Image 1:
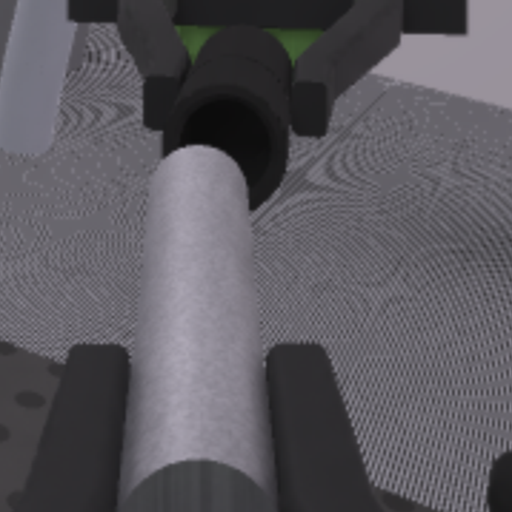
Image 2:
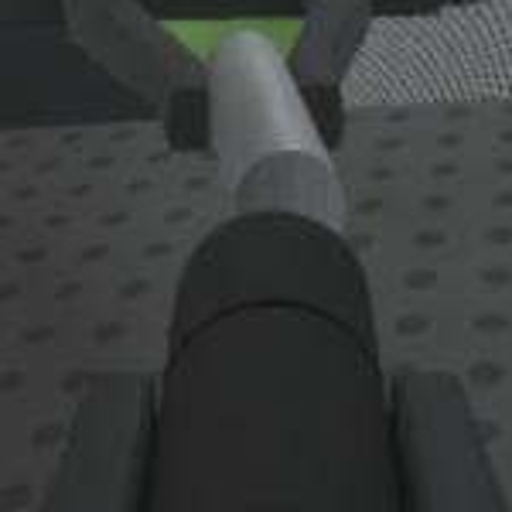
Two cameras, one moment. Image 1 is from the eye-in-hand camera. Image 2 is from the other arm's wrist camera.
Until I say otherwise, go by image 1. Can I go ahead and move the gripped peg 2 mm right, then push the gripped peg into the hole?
No. Swing the gripped peg's back end 7° left and 3° towards the camera, pivoting on its leading end. Then make that move, and push it straight in.

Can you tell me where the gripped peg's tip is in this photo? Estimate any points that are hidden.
(197, 195)

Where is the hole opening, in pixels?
(224, 149)

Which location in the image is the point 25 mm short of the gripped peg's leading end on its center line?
(198, 278)

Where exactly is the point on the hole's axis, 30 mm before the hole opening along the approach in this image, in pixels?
(208, 211)

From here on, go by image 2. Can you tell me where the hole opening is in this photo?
(273, 307)

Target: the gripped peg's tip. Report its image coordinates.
(288, 209)

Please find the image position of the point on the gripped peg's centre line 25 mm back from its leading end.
(269, 151)

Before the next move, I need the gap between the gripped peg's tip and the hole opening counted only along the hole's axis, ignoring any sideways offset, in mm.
25

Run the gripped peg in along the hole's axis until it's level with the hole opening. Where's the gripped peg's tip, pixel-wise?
(291, 303)

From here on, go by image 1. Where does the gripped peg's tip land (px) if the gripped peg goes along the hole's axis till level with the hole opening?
(212, 146)

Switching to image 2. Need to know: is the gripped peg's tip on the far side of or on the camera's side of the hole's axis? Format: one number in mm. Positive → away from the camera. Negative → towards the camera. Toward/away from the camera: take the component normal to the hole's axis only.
0
